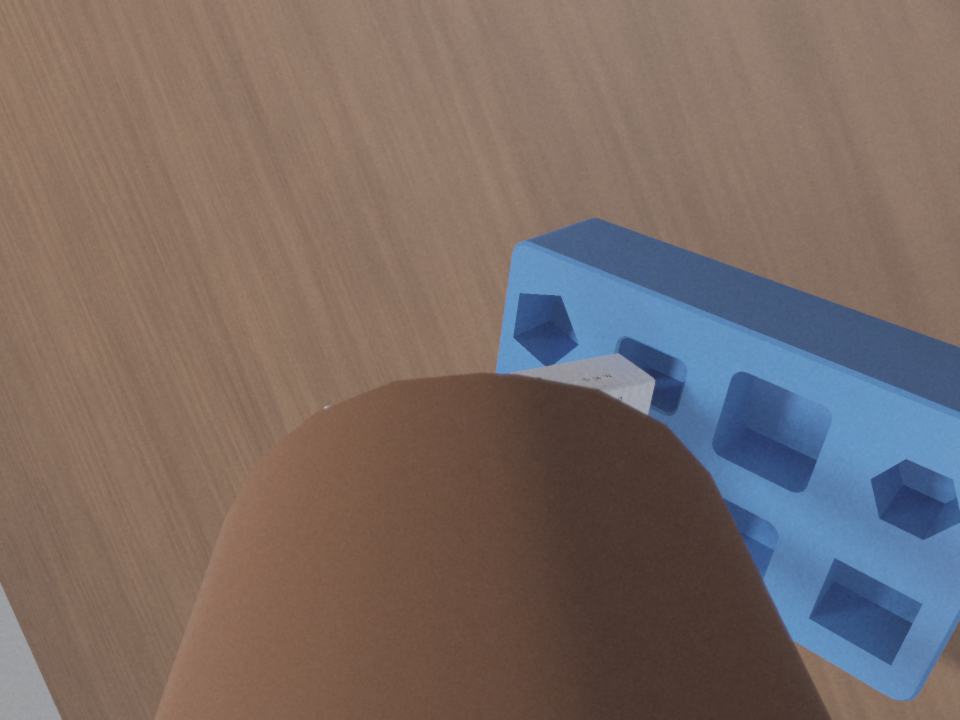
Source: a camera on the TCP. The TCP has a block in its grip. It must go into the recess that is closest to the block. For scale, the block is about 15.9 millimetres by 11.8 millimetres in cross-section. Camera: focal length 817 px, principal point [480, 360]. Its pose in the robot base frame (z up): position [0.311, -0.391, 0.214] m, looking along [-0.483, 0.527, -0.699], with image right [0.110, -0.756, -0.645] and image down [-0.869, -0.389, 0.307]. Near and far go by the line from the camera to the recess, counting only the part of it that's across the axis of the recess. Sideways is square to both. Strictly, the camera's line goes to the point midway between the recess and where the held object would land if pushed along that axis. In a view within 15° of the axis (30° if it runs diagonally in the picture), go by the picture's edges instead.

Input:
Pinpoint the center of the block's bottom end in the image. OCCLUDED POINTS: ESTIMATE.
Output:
[633, 385]
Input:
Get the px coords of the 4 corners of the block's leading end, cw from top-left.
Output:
[619, 354], [655, 380], [647, 415], [613, 389]
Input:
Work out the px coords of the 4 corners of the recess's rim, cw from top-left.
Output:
[620, 335], [687, 364], [673, 416], [609, 386]
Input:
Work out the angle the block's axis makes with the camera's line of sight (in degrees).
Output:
52°
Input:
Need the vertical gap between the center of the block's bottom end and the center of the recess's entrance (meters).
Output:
0.0053 m
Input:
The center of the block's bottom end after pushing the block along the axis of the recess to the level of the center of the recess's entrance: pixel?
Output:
[643, 378]
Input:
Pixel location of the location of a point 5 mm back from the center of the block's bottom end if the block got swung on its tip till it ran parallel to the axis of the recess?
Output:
[623, 391]
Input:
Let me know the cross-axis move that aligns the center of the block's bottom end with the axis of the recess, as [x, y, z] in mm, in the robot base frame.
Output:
[1.0, -0.6, 0.0]
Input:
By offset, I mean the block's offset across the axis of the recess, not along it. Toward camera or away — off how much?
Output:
1.2 mm away from the camera.
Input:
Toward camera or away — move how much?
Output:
1.2 mm toward the camera.
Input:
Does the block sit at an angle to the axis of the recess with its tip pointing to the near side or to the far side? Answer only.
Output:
Near side
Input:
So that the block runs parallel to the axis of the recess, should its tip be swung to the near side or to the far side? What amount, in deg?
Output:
Far side, 13°
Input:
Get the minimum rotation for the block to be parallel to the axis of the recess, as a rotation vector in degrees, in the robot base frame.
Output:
[21, 0, 0]
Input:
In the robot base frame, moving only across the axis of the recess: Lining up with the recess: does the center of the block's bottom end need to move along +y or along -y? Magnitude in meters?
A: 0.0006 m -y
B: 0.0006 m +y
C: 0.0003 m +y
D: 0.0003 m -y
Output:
A
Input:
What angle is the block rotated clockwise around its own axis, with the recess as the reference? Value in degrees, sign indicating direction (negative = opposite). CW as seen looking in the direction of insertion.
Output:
-2
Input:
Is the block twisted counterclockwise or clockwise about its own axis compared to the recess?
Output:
Counterclockwise
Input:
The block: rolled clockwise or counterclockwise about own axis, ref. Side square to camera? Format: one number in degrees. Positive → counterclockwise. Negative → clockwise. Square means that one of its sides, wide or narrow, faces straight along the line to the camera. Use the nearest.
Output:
-35
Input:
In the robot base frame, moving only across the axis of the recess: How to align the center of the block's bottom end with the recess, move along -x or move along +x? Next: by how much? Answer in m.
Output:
+x, 0.0010 m
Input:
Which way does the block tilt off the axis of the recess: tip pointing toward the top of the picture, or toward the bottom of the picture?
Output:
Down
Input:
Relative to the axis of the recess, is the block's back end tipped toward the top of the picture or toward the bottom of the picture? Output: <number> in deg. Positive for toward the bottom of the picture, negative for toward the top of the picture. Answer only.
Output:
-16
